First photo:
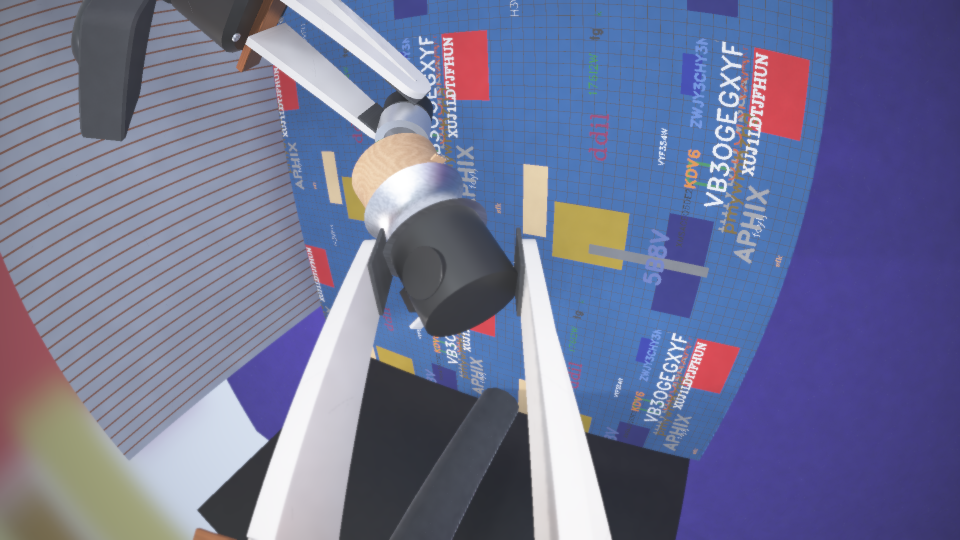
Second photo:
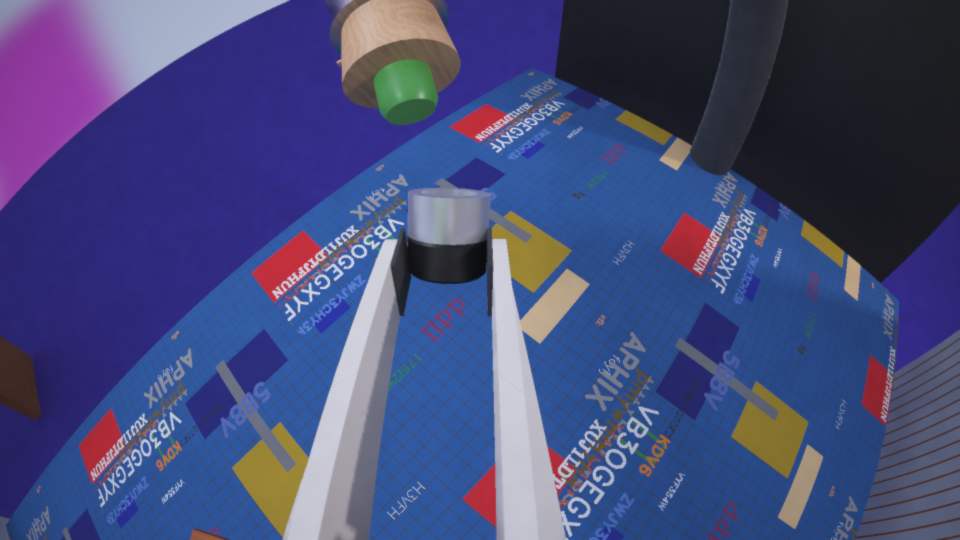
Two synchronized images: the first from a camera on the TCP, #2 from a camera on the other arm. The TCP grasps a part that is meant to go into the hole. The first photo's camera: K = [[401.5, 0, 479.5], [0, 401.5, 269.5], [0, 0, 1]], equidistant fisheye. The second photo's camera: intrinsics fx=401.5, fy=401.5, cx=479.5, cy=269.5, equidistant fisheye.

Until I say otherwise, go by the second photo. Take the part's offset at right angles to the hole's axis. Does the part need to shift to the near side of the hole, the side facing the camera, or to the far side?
far
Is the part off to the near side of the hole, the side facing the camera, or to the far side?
near
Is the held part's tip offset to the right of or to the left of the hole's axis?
Left
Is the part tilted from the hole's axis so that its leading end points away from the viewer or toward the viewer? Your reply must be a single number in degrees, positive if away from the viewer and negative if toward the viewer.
-25
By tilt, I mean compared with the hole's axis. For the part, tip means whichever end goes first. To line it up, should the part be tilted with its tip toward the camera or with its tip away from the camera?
Tilt it 25° with its tip away from the camera.
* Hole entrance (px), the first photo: (401, 141)
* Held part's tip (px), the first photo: (384, 151)
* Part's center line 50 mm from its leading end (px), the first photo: (436, 240)
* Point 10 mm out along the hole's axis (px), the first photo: (398, 155)
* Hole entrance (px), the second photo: (449, 192)
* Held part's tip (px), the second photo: (411, 112)
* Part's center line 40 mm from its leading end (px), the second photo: (386, 12)
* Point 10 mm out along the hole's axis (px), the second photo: (450, 160)
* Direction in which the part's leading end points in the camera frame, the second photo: [0.27, 0.96, -0.08]
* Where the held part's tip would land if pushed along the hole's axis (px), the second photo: (408, 195)
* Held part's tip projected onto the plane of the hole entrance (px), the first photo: (393, 115)
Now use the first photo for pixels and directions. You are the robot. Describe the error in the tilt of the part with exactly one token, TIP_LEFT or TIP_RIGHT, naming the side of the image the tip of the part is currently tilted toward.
TIP_LEFT
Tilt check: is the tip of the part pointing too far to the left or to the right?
left
